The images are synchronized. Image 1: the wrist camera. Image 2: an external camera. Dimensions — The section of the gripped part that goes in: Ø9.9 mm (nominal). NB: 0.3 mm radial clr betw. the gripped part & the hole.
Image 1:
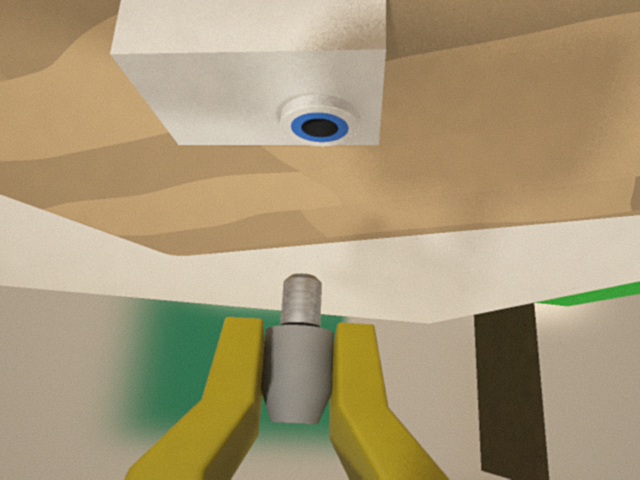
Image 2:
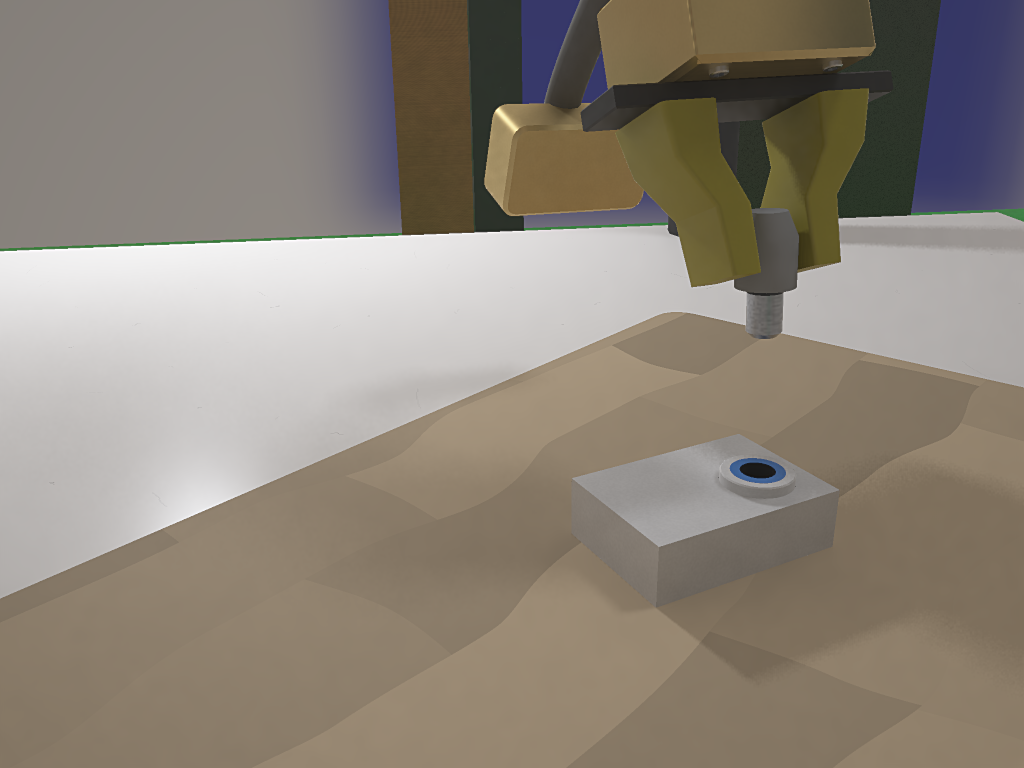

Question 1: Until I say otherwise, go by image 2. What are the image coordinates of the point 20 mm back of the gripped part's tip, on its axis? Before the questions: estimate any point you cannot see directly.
(765, 265)
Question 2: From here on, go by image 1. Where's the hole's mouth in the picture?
(319, 128)
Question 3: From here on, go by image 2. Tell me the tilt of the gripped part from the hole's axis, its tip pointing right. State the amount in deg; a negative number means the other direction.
+3
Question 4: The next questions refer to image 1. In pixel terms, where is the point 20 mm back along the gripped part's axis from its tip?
(298, 357)
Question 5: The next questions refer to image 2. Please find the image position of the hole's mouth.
(757, 470)
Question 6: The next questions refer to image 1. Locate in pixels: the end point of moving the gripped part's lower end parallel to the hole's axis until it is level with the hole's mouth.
(311, 128)
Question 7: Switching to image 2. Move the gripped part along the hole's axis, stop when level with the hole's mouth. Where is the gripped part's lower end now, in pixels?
(751, 472)
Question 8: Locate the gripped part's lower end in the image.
(763, 335)
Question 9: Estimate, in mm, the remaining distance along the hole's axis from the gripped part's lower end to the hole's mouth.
43 mm
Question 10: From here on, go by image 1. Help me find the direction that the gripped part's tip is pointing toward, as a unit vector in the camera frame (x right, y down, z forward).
[0.04, -0.93, 0.37]
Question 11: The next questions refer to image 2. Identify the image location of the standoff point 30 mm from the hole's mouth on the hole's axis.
(766, 376)
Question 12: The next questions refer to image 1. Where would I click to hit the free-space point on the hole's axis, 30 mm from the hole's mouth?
(314, 229)
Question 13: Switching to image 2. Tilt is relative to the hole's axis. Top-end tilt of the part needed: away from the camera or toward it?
The top end needs tilting 4° toward the camera.
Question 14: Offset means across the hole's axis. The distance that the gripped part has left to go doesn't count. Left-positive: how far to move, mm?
-2 mm
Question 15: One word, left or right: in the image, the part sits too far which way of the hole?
left
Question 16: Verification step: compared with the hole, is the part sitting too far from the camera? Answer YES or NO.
NO
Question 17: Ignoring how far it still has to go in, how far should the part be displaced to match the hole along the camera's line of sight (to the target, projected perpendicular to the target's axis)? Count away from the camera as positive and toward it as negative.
+2 mm
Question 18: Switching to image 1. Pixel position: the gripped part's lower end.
(303, 277)
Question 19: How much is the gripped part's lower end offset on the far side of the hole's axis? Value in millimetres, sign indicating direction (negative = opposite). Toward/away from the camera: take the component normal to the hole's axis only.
0
